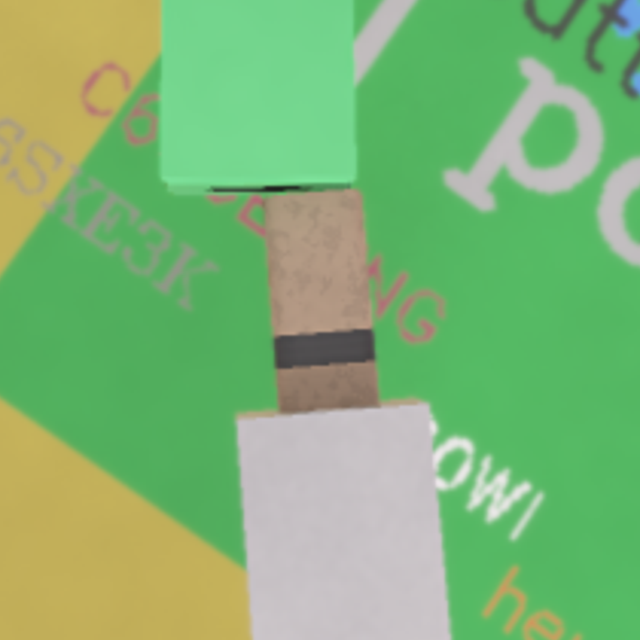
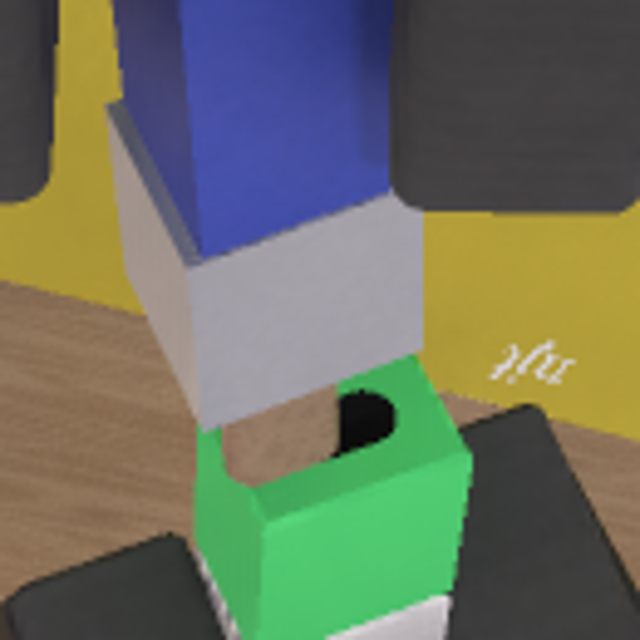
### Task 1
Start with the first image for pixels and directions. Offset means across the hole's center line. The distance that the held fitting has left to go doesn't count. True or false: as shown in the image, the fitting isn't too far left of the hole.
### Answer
True
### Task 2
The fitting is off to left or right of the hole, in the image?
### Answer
Right
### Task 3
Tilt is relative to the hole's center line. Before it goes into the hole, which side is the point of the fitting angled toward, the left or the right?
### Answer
It's angled toward the left.
